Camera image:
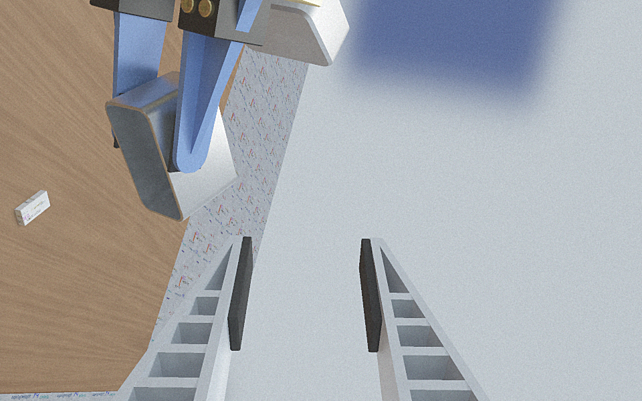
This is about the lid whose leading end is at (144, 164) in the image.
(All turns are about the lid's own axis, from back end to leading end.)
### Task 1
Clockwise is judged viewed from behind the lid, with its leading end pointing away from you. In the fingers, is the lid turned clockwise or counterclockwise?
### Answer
clockwise

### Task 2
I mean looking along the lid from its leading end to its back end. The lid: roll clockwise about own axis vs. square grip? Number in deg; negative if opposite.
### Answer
-8

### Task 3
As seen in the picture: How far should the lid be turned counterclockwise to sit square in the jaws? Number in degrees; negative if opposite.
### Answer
-8

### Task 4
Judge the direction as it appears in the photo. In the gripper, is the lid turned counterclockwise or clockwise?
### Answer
counterclockwise
